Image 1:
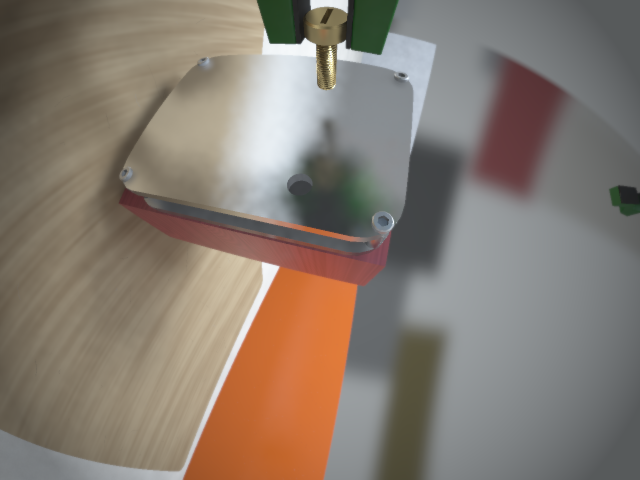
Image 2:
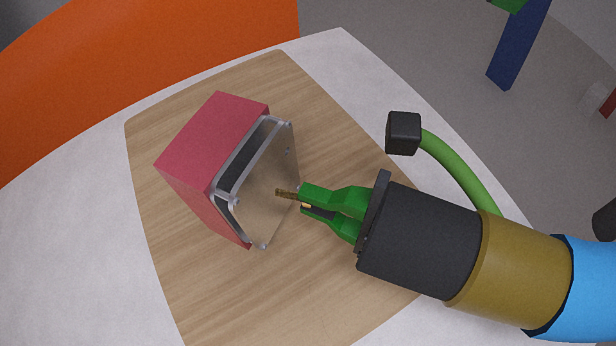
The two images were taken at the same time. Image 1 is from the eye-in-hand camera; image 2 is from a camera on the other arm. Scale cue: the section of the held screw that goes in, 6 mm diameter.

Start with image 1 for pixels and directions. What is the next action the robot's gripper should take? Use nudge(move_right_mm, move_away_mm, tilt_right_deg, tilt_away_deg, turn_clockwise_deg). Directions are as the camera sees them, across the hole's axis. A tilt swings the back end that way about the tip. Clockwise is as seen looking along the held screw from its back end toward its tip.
nudge(-9.8, -32.5, 1, 10, 0)
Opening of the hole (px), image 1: x=299, y=184
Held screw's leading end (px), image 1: x=326, y=84
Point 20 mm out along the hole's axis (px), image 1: x=291, y=137
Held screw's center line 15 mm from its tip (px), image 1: x=326, y=50
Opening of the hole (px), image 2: x=287, y=151
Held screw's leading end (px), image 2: x=275, y=191
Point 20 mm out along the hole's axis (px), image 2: x=310, y=160
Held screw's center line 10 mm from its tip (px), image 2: x=289, y=194
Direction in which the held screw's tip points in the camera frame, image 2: [-0.95, -0.19, 0.23]
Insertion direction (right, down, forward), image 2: [-0.90, -0.35, 0.27]
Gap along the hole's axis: 9 mm
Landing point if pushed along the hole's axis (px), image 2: x=264, y=187
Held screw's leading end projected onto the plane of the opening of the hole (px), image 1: x=326, y=104
